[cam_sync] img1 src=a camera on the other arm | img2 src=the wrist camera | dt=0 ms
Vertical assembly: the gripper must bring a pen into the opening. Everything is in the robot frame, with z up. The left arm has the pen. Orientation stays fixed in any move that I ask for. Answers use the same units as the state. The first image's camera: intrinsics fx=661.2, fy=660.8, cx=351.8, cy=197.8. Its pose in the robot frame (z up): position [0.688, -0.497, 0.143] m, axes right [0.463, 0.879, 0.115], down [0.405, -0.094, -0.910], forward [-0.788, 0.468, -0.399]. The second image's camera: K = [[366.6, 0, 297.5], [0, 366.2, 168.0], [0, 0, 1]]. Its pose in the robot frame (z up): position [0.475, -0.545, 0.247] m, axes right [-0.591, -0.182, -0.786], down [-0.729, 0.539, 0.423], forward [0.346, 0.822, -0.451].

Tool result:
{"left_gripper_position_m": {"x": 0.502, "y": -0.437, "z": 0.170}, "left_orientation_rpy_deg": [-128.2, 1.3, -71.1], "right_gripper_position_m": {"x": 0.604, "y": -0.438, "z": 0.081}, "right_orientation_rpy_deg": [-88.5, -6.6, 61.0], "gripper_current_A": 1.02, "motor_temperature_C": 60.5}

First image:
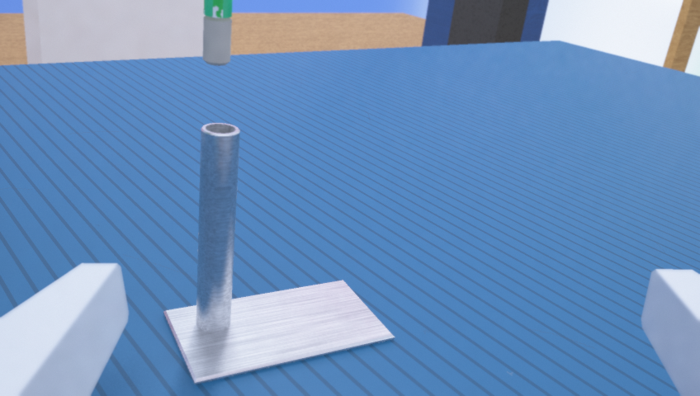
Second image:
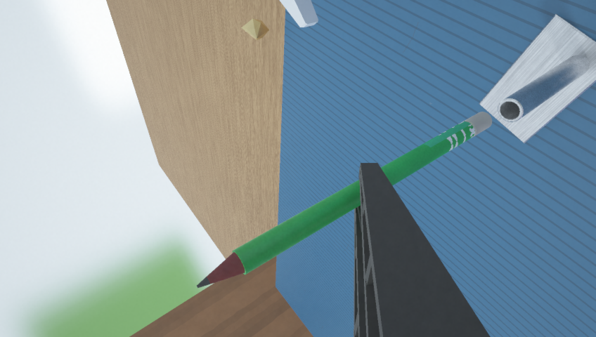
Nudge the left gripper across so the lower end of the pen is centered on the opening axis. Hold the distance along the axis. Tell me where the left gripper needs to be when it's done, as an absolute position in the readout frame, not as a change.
{"x": 0.500, "y": -0.434, "z": 0.170}
